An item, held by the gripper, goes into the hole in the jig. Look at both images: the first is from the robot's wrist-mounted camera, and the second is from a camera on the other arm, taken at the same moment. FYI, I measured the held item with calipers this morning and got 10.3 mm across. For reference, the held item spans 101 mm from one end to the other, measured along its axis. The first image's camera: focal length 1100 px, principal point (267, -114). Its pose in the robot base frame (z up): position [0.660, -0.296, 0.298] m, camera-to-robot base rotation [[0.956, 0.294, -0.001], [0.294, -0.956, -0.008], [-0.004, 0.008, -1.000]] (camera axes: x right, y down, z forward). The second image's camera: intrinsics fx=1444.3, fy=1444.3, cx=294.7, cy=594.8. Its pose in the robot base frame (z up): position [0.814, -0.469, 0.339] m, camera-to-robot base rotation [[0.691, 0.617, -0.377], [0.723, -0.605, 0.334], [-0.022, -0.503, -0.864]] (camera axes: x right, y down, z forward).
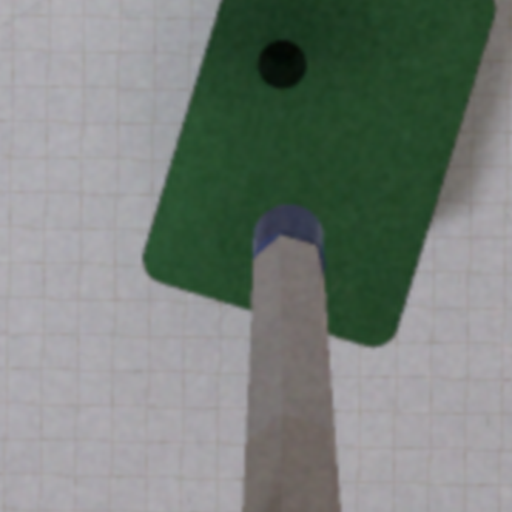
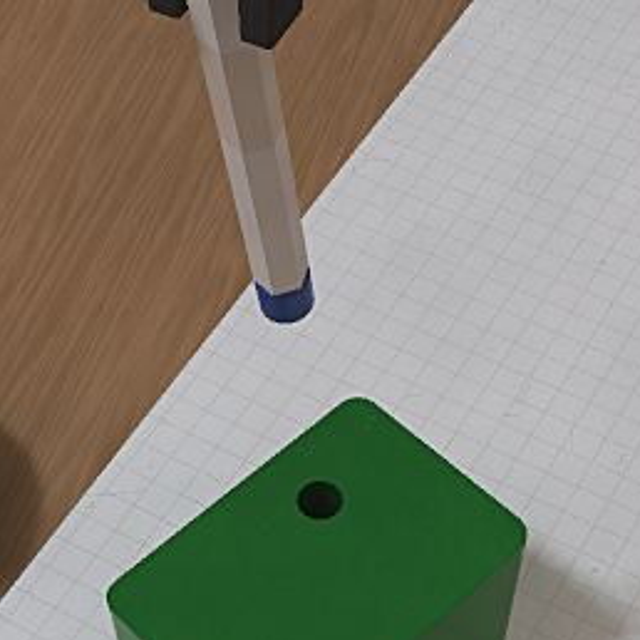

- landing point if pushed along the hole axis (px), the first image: (282, 116)
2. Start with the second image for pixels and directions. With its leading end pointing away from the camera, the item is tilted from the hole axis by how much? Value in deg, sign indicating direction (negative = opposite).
8
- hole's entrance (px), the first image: (282, 64)
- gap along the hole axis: 81.0 mm
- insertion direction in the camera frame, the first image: [0.00, -0.01, 1.00]
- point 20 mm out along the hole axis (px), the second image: (319, 450)
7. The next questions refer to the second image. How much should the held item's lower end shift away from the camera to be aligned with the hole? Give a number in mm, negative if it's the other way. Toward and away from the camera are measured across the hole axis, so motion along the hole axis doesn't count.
10.1
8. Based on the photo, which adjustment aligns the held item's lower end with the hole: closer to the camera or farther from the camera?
farther
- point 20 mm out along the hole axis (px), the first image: (283, 81)
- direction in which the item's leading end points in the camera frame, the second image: [0.11, 0.37, 0.92]
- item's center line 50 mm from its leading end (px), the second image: (250, 122)
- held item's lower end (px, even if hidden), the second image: (287, 303)
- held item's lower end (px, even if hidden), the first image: (288, 233)
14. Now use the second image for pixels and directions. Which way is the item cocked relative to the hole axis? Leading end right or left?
right
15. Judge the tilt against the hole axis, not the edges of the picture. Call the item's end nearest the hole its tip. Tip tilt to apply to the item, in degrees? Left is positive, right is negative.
+5°
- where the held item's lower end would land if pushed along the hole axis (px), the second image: (296, 536)
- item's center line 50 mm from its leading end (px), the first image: (291, 464)
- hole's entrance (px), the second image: (319, 500)
